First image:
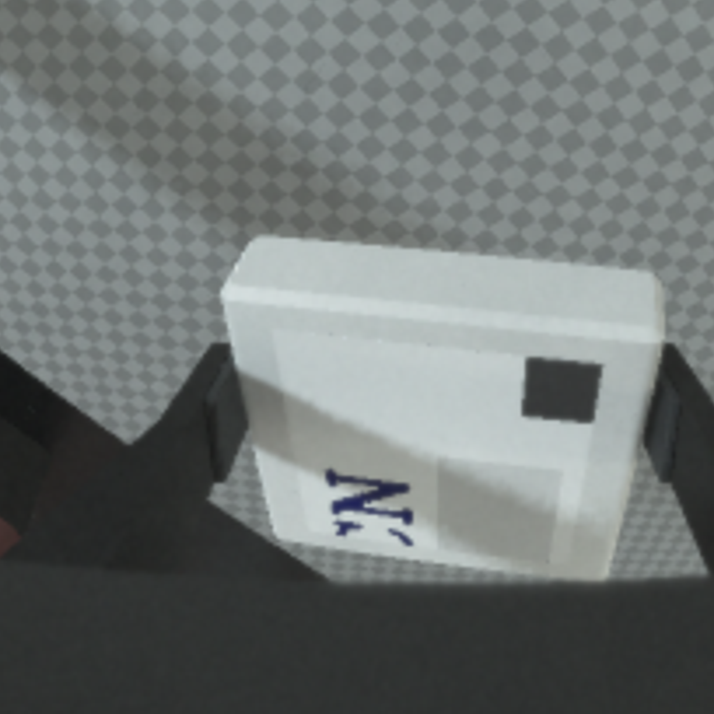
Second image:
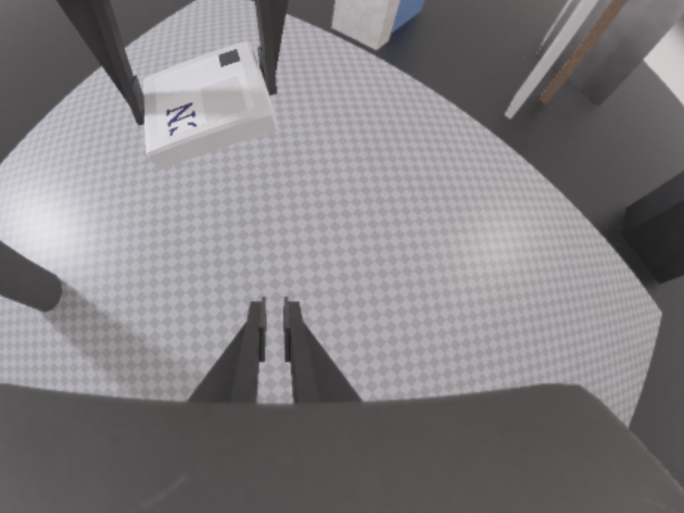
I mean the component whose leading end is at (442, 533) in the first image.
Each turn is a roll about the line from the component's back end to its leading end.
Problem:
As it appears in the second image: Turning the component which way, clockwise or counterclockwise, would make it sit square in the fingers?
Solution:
Clockwise
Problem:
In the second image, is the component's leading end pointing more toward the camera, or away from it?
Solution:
Toward
